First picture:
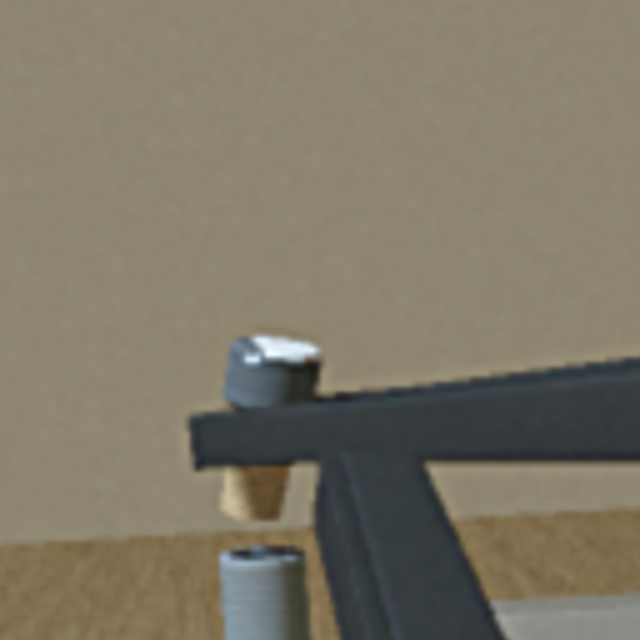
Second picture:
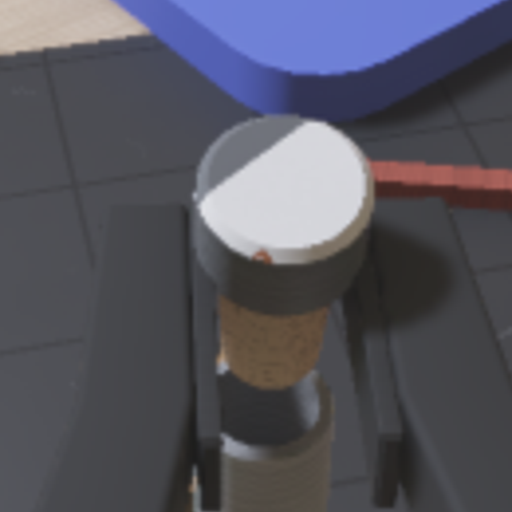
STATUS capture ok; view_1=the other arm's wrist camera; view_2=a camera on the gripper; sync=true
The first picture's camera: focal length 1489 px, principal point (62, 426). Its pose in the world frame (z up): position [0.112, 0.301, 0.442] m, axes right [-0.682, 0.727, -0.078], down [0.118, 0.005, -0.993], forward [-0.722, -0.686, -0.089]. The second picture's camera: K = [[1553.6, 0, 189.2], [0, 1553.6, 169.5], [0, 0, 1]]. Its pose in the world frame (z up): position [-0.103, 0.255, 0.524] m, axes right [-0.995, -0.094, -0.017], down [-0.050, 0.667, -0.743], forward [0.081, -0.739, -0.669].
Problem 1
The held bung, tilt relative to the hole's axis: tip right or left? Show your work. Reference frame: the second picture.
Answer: Tip at (270, 343)
30 mm back along its center line: (285, 184)
If it were straight, that would be at (276, 126)
The difference has a component of 10.8 px right
At about 11.02 px/mm, that's 10.8 / 11.02 = 1.0 mm
Its upper end leans asin(1.0 / 30) = 2° that way, so its tip points left
Final answer: left

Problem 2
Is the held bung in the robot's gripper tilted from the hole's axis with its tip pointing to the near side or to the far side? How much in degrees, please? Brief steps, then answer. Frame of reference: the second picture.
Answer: Tip at (270, 343)
30 mm back along its center line: (285, 184)
If it were straight, that would be at (276, 126)
The difference has a component of 50.7 px to the near side
At about 7.27 px/mm, that's 50.7 / 7.27 = 7.0 mm
Its upper end leans asin(7.0 / 30) = 13° that way, so its tip points to the far side
Final answer: 13° to the far side

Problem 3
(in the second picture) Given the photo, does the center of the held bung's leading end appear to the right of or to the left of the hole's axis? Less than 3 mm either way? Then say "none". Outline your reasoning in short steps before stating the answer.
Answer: Tip at (270, 343), hole at (263, 402)
Gap along the axis ≈ 7.0 mm
Pushed straight in, it lands at (269, 386)
Its miss has a component of 5.2 px right
Scale that way ≈ 9.29 px/mm
Offset = 5.2 / 9.29 = 0.6 mm
Final answer: none

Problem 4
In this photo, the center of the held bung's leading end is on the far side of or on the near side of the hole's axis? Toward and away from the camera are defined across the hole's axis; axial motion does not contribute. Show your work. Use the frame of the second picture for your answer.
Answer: The second picture: tip at (270, 343), hole at (263, 402)
The first picture: tip at (251, 512), hole at (262, 553)
Let g be the gap along the axis, d the offset away from the second picture's camera, and s the offset to the right in the second picture
s ≈ 0.6 mm
In the second picture it looks 6.2 mm out along the axis: 0.64 g + 0.77 d = 6.2
In the first picture it looks 7.2 mm out along the axis: 0.98 g + 0.1 d + 0.15 s = 7.2
Solving: g = 7.0 mm, d = 2.2 mm
Final answer: far side
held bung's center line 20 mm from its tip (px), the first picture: (268, 403)
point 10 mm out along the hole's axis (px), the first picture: (258, 497)
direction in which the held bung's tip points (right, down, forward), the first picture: [-0.12, 0.97, 0.21]
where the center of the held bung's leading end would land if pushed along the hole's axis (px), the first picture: (253, 551)
